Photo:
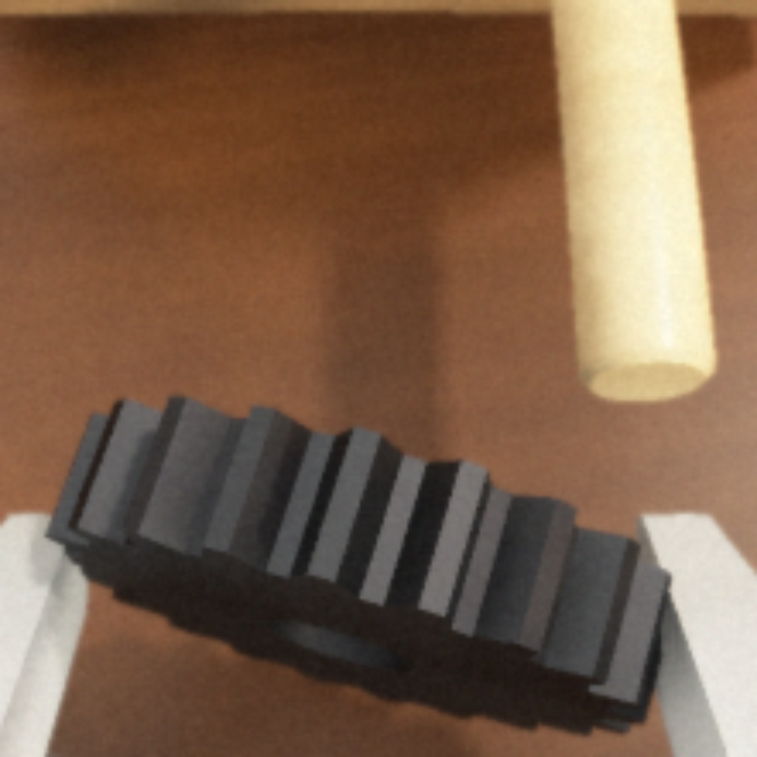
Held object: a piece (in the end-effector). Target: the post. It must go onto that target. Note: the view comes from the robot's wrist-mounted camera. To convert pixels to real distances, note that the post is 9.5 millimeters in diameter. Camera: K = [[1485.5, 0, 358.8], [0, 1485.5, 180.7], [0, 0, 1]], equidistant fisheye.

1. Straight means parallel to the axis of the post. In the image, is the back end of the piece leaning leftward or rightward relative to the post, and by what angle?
Leftward, 17°
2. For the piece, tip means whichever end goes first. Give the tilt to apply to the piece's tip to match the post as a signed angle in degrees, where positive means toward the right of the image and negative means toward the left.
-17°
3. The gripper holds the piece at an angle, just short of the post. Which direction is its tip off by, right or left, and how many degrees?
Right, 17 degrees
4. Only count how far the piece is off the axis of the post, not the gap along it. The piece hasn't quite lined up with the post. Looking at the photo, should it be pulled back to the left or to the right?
It should be pulled back to the right.
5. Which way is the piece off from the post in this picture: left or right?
left
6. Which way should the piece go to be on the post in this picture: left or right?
right
